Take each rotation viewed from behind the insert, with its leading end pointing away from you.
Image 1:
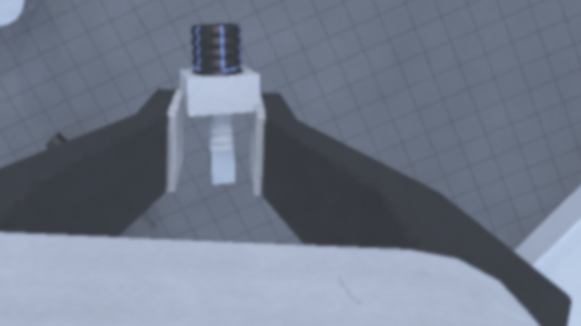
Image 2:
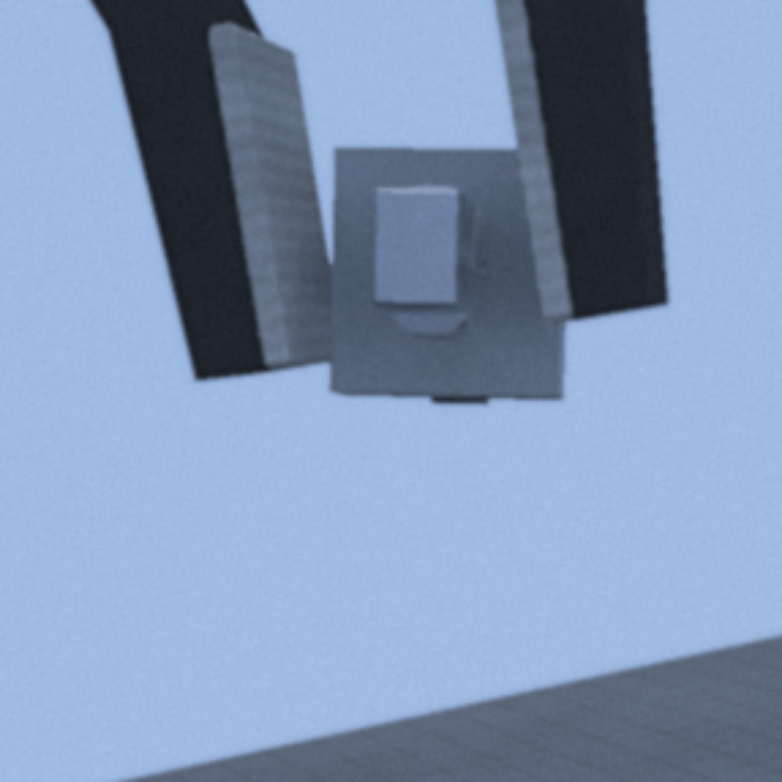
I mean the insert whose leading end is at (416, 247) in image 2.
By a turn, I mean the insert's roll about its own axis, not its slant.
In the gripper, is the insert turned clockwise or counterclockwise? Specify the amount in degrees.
10° counterclockwise

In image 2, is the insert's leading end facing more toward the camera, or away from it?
toward
